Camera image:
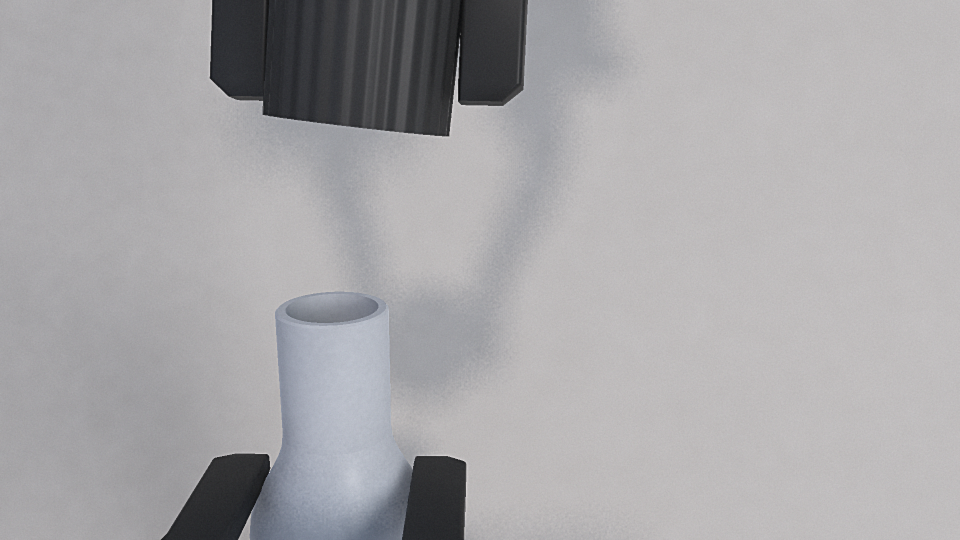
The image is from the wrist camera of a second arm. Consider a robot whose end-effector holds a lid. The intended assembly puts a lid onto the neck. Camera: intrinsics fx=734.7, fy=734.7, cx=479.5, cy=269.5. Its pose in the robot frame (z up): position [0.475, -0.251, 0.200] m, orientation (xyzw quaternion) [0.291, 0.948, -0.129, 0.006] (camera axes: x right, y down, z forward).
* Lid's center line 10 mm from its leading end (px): (364, 41)
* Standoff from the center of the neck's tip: 24 mm
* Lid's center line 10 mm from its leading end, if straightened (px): (355, 40)
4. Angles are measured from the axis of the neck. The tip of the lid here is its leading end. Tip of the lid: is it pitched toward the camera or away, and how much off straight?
Toward, 3°
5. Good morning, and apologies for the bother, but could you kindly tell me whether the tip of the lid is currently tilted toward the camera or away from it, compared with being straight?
Toward
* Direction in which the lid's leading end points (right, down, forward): [-0.12, 0.97, 0.19]
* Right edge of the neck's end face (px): (388, 305)
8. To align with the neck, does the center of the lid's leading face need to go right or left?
Left
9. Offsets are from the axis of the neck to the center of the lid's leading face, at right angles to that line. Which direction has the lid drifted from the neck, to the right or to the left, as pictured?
It has drifted to the right.
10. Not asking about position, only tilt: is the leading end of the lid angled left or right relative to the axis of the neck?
Left
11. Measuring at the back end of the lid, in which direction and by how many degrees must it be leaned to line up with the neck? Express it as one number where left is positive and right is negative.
+7°
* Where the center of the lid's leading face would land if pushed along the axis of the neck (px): (363, 310)
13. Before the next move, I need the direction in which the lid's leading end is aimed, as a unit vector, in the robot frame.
[0.62, 0.66, -0.41]
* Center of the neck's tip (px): (332, 307)
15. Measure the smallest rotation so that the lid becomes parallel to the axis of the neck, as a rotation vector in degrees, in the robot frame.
[-2, 5, 5]
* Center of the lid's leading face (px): (357, 125)
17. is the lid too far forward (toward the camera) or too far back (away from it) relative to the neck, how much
too far forward, 2 mm
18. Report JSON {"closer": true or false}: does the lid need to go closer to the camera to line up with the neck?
{"closer": false}
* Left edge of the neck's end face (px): (274, 310)
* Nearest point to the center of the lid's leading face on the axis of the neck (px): (324, 124)
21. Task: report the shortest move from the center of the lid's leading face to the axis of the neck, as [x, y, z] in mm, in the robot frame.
[3.3, -2.8, -0.5]
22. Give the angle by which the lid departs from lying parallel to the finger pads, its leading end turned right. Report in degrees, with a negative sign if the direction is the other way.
-5
